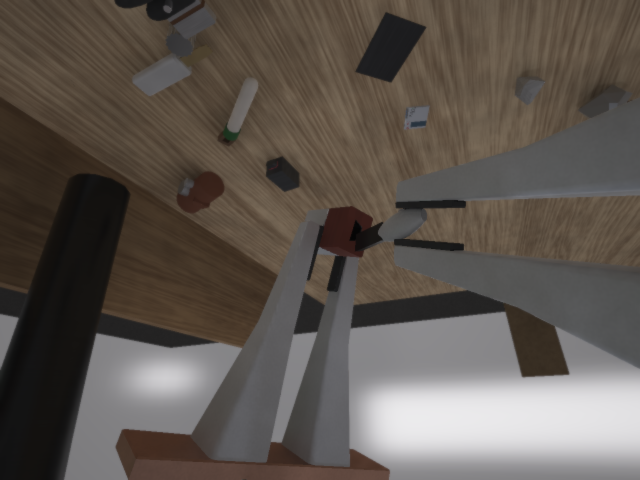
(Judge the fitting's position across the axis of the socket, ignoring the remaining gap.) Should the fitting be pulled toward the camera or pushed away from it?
pushed
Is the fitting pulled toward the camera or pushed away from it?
pulled
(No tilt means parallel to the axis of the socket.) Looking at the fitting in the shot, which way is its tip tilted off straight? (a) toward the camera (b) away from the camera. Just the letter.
b
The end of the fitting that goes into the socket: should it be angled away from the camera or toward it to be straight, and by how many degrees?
Toward the camera, 3.2°
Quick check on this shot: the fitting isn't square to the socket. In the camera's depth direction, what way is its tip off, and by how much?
Away from the camera, 3.2°
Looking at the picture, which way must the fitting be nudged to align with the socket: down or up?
Up
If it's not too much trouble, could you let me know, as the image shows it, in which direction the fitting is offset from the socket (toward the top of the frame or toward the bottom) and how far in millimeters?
Toward the bottom of the frame, 4.9 mm
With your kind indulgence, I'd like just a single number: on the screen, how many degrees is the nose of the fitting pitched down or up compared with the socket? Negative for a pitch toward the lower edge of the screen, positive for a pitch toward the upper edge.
-16.6°
